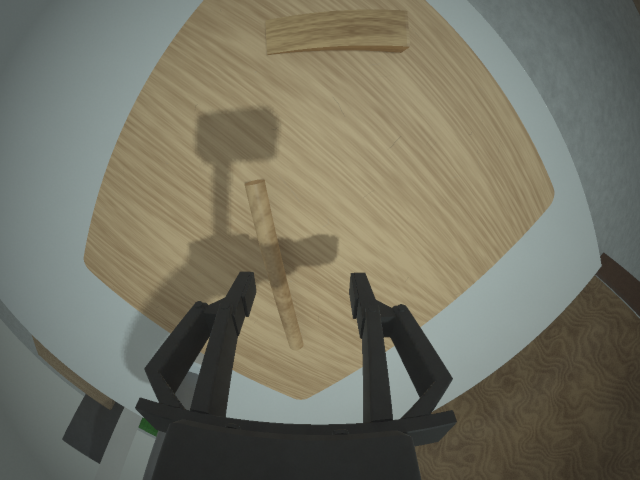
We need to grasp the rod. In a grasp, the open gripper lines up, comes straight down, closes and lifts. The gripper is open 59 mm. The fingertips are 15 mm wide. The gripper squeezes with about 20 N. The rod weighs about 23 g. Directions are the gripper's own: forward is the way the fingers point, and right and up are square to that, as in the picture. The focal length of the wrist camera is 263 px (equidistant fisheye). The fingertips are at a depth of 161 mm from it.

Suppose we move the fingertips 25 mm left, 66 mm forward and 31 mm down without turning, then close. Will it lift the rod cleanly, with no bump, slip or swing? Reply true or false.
true

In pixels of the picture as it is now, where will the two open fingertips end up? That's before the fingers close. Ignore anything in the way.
(247, 266) and (311, 267)

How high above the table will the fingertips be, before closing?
7 mm

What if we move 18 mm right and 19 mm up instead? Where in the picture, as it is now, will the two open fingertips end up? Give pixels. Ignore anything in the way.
(281, 256) and (381, 256)

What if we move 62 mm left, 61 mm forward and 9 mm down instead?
(204, 247) and (268, 248)

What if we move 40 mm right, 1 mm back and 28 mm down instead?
(319, 317) and (403, 314)

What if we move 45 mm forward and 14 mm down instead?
(269, 263) and (342, 263)
